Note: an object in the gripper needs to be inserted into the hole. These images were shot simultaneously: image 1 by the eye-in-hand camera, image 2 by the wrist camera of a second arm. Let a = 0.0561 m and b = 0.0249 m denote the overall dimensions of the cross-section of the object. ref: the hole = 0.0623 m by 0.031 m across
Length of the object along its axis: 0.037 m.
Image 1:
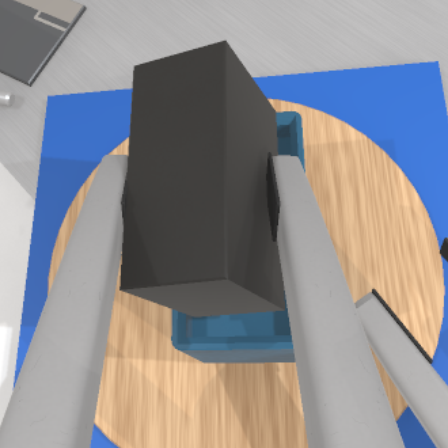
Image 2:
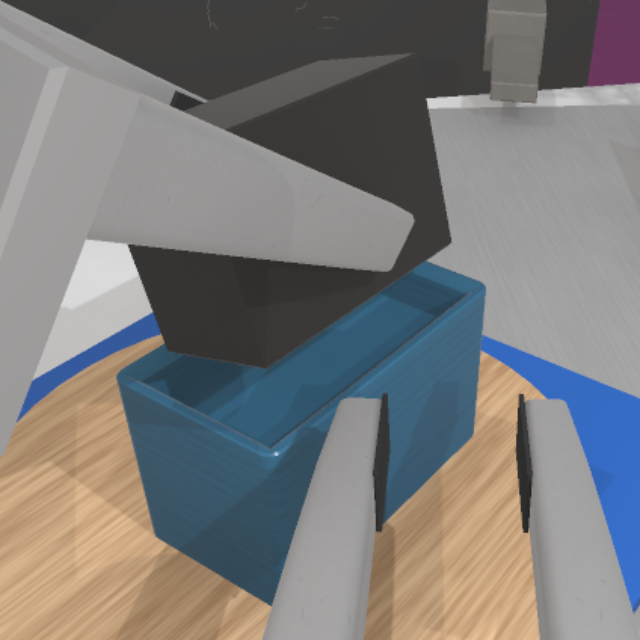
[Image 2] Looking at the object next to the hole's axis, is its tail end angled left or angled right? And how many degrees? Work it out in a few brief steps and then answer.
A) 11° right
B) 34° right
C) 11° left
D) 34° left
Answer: Lower end at (320, 295)
30 mm back along its center line: (277, 136)
If it were straight, that would be at (311, 143)
The difference has a component of 34.2 px left
At about 5.86 px/mm, that's 34.2 / 5.86 = 5.8 mm
Its tail end leans asin(5.8 / 30) = 11° that way, so its lower end points right
=> C

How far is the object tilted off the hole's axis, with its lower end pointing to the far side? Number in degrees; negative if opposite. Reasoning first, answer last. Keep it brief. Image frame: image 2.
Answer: If it were straight, the object would be seen about 58° from end-on
It's seen about 70° from end-on
Its tail end leans 70 - 58 = 12° to the far side, so its lower end points to the near side
=> -12

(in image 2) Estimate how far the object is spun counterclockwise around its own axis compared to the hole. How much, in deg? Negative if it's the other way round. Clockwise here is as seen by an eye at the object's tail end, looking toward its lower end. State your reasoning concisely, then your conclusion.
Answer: Across its lower end, its midline runs from (217, 360) to (403, 242)
Matched to the hole, that would run from (217, 360) to (403, 242)
So it's rolled about 0°
=> 0

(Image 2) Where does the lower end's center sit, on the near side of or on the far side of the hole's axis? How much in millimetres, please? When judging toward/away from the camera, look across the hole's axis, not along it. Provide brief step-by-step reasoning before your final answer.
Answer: Image 2: lower end at (320, 295), hole at (316, 325)
Image 1: lower end at (237, 211), hole at (239, 222)
Let g be the gap along the axis, d the offset away from image 2's camera, and s the offset to the right in image 2
s ≈ 0.9 mm
In image 2 it looks 5.9 mm out along the axis: 0.83 g + 0.55 d = 5.9
In image 1 it looks 3.2 mm out along the axis: 0.33 g + 0.87 d + 0.37 s = 3.2
Solving: g = 6.6 mm, d = 0.8 mm
=> far side, 0.8 mm

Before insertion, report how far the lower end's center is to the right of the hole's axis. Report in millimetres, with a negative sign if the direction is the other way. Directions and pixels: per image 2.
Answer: +0.9

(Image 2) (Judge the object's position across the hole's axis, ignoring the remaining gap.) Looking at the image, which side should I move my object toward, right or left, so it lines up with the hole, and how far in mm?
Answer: Left, 0.9 mm
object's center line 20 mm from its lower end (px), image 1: (206, 185)
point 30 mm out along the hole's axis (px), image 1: (225, 183)
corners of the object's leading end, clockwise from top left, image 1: (199, 130), (275, 113), (283, 309), (197, 315)
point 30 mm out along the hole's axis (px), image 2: (308, 181)
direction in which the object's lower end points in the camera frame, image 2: [0.17, 0.83, 0.53]
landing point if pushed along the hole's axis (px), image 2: (321, 323)
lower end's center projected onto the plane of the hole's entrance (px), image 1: (240, 218)

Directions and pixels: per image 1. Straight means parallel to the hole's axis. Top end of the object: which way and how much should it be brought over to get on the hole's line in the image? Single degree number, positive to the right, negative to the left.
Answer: 15°

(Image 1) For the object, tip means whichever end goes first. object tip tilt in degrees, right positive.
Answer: 15
